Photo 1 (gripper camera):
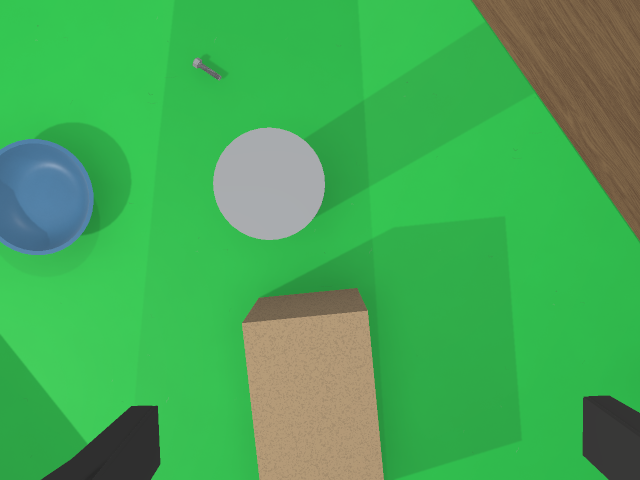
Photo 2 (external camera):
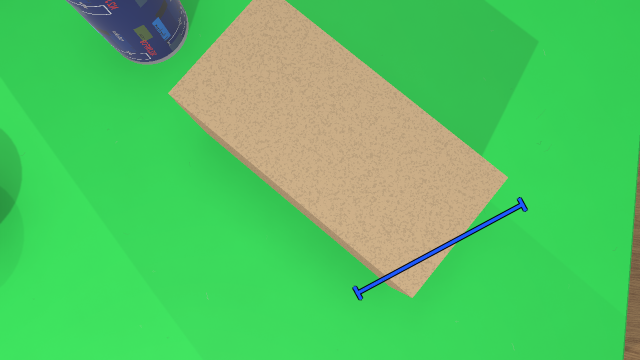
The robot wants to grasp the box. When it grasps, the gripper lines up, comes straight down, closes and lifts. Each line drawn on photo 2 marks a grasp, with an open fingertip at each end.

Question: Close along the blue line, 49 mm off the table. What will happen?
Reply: It slips out as the fingers close.
